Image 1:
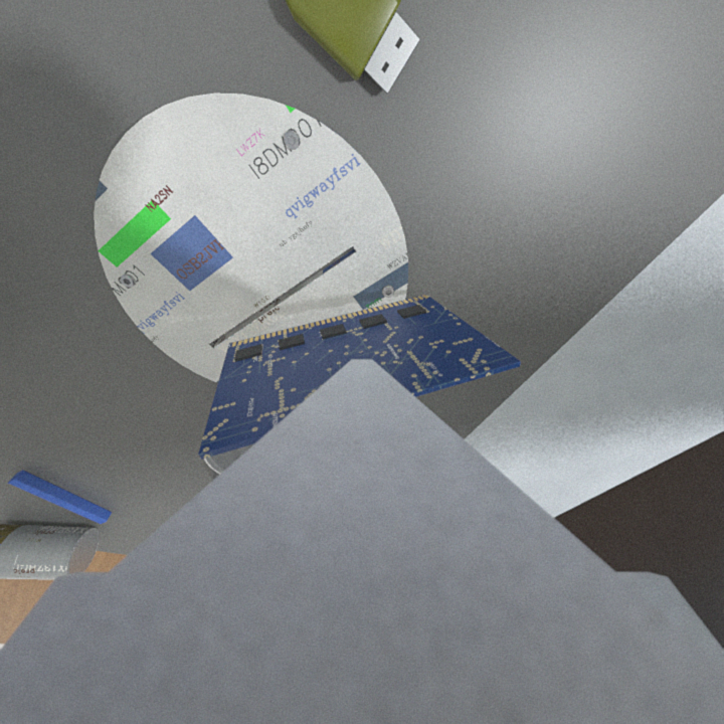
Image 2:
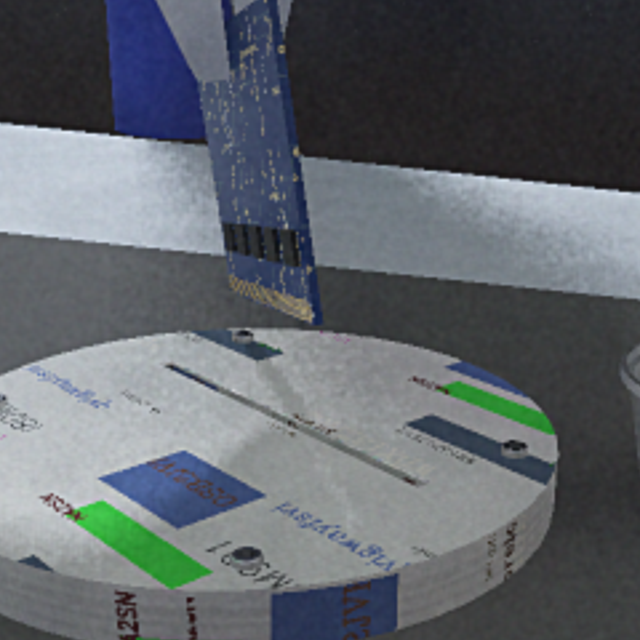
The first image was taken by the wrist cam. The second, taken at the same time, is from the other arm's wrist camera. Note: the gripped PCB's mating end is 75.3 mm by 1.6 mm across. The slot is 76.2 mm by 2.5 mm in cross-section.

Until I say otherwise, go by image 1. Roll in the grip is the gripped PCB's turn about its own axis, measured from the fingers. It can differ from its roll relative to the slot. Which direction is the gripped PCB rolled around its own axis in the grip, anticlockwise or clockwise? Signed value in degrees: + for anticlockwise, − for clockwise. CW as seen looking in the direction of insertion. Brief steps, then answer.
Across its leading end, its midline runs from (234, 343) to (422, 296)
Square in the fingers, that would run from (229, 328) to (422, 311)
So it's rolled about 9° anticlockwise
Answer: 9
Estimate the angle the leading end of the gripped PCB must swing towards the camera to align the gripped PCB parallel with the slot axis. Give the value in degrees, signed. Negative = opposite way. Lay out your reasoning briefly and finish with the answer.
Leading end at (332, 319)
30 mm back along its center line: (348, 356)
If it were straight, that would be at (329, 368)
The difference has a component of 14.0 px nearer to the camera
At about 2.78 px/mm, that's 14.0 / 2.78 = 5.0 mm
Its rear end leans asin(5.0 / 30) = 10° that way, so its leading end points further from the camera
Answer: 10
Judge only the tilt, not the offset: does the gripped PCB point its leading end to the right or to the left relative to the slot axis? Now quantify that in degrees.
left, 8 deg
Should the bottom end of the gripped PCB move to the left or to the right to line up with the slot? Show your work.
Leading end at (332, 319), slot at (276, 302)
Gap along the axis ≈ 14.7 mm
Pushed straight in, it lands at (333, 302)
Its miss has a component of 55.4 px to the right
Scale that way ≈ 2.51 px/mm
Offset = 55.4 / 2.51 = 22.1 mm
Answer: left
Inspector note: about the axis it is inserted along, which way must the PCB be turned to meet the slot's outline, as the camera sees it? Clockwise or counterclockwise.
counterclockwise
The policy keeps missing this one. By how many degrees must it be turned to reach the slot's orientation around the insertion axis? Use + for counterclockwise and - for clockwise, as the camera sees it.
24°
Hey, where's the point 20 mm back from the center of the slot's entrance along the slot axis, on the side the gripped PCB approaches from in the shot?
(267, 326)
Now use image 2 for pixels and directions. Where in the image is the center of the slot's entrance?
(280, 416)
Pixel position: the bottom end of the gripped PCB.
(270, 305)
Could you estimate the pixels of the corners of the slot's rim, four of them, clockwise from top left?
(164, 365), (174, 363), (425, 480), (414, 485)
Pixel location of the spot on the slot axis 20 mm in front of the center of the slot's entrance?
(279, 315)
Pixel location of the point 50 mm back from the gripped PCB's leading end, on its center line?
(231, 47)
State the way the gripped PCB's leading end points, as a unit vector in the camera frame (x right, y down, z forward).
[0.13, 0.96, 0.23]
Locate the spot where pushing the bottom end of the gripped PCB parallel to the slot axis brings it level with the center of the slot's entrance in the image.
(271, 374)
